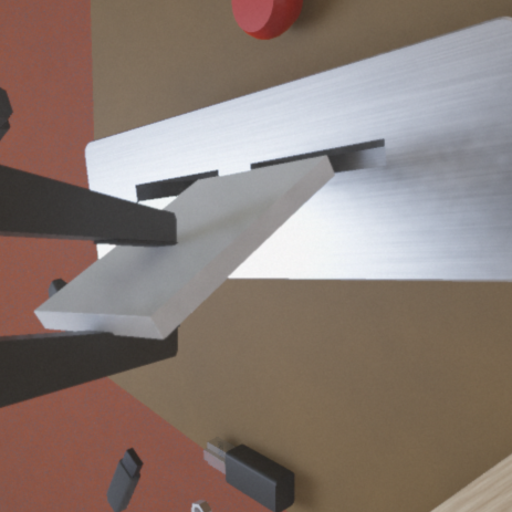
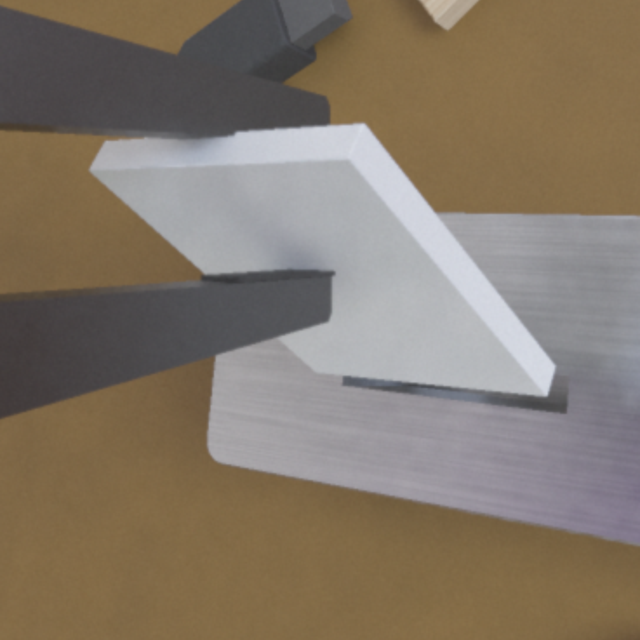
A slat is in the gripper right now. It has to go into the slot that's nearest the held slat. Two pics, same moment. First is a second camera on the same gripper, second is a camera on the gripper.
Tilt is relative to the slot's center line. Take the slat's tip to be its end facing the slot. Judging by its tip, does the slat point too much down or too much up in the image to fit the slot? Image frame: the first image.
up
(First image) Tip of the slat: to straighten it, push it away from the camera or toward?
Toward
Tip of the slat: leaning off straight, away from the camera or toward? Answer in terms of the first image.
Away
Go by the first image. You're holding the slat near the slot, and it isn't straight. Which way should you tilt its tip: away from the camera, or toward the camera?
toward
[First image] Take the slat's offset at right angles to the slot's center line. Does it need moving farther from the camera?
No.
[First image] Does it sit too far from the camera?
Yes.
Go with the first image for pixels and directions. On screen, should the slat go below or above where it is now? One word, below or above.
above
